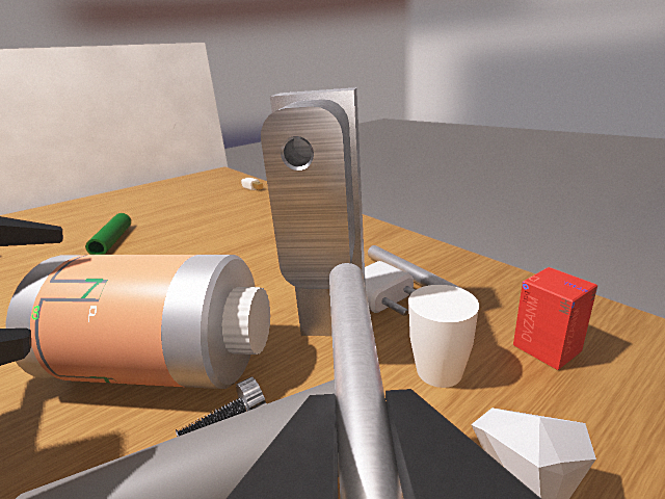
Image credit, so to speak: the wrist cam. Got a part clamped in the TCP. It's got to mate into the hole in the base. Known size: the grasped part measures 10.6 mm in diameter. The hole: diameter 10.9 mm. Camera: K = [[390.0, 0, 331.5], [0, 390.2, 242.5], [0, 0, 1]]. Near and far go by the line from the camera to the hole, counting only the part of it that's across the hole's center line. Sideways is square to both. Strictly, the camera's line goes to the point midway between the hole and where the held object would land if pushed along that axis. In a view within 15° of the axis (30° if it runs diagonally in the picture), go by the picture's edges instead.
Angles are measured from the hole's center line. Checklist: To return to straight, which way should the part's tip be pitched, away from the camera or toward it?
The tip should be pitched 1.5° away from the camera.
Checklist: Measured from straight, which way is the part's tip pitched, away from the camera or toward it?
The tip is pitched 1.5° toward the camera.
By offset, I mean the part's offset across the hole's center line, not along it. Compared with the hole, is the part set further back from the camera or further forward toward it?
Further back
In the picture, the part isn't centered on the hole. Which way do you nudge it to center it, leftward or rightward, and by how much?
Leftward, 33 mm
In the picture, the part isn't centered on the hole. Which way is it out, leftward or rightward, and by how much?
Rightward, 33 mm
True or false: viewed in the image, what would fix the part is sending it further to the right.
False
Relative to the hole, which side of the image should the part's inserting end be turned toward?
Right
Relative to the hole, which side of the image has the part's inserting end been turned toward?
Left
